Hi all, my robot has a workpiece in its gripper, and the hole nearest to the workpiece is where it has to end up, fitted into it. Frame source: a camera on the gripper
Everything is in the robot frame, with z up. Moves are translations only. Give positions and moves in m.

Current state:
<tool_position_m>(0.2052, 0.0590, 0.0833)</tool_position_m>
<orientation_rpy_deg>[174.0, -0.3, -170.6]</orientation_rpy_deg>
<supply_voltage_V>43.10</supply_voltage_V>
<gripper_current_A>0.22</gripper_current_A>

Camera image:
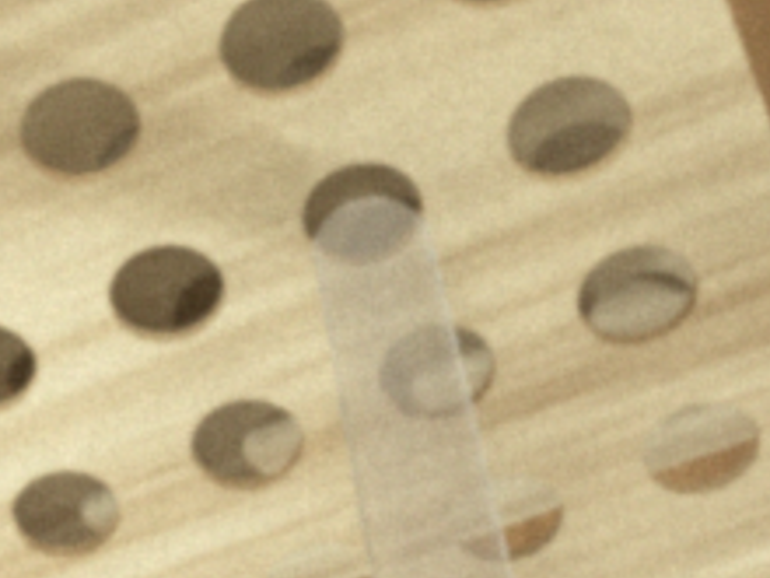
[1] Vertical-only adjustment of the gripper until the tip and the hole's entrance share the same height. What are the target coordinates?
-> (0.2052, 0.0590, 0.0790)
